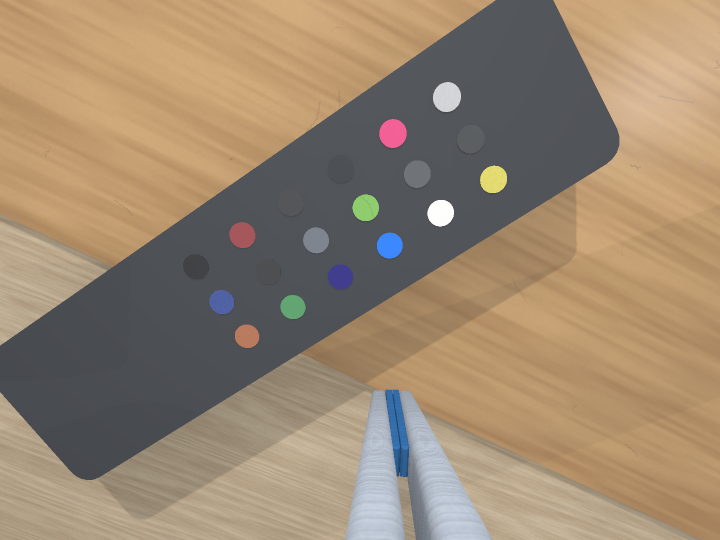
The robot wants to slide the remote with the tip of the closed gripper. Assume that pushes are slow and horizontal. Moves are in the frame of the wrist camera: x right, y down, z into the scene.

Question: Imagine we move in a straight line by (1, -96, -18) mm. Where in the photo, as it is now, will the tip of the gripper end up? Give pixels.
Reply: (400, 55)

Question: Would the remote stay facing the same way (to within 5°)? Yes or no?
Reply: No

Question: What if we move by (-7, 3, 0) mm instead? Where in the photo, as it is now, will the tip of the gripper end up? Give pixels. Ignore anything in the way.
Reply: (369, 409)
